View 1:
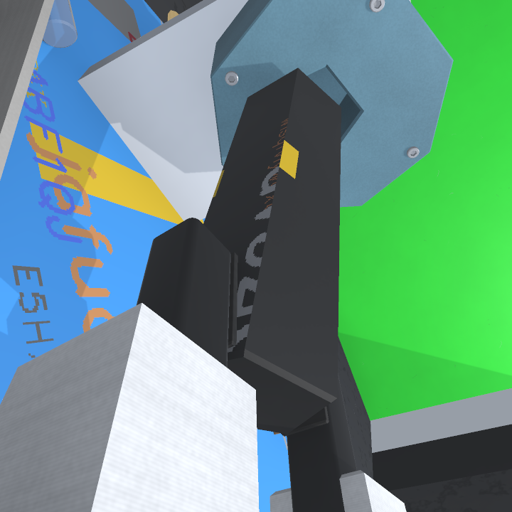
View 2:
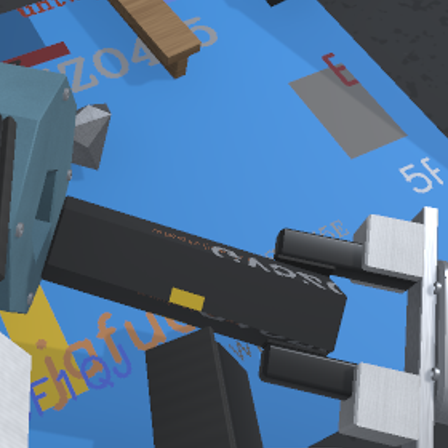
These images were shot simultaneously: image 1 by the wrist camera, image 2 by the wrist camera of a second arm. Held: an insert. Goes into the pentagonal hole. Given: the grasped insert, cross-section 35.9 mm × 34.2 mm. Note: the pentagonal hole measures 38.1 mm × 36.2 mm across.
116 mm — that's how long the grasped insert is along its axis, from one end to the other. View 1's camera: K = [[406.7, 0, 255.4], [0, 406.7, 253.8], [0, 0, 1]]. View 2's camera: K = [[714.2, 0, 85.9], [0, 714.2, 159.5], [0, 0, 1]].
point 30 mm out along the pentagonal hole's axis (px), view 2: (118, 227)
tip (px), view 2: (53, 236)
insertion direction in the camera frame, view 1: [-0.02, -0.67, 0.74]
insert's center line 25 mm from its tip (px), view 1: (286, 150)

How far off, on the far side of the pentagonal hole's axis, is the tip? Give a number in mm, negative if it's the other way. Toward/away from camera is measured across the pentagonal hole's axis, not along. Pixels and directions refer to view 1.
-6

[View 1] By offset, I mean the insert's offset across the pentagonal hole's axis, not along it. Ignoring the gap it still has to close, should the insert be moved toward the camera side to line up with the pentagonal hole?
No
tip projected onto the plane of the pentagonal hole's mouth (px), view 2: (41, 233)
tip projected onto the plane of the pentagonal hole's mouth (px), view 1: (291, 110)
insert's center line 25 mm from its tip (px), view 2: (112, 254)
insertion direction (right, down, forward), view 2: [-0.97, -0.19, 0.14]
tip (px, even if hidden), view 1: (292, 115)
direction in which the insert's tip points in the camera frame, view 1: [0.15, -0.72, 0.67]
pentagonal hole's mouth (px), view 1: (311, 118)

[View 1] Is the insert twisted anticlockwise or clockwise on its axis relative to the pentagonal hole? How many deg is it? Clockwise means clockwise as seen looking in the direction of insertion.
8° anticlockwise

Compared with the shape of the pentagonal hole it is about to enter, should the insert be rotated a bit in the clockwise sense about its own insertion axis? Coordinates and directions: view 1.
Yes

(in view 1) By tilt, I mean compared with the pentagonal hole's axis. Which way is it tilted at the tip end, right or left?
right

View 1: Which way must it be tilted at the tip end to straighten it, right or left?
left
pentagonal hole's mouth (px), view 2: (45, 211)
